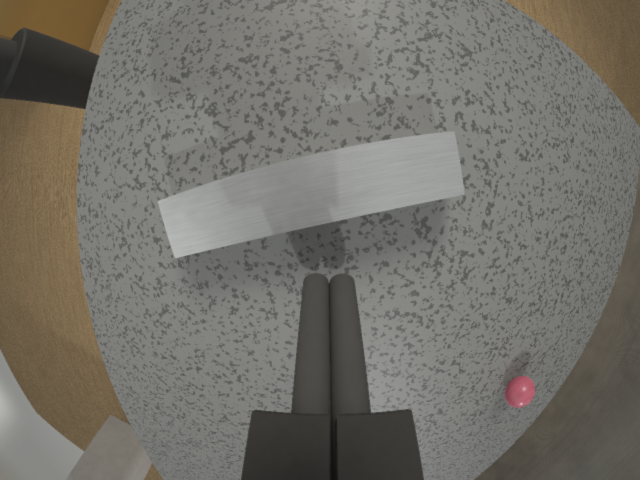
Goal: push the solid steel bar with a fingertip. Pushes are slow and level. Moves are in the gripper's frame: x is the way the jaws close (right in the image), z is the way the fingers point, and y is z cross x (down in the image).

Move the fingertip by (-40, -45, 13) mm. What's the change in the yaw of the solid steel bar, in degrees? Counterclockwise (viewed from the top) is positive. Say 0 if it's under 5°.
-20

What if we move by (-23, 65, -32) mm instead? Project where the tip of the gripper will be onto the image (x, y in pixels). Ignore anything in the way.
(289, 390)

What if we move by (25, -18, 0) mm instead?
(378, 259)

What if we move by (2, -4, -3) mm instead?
(333, 282)
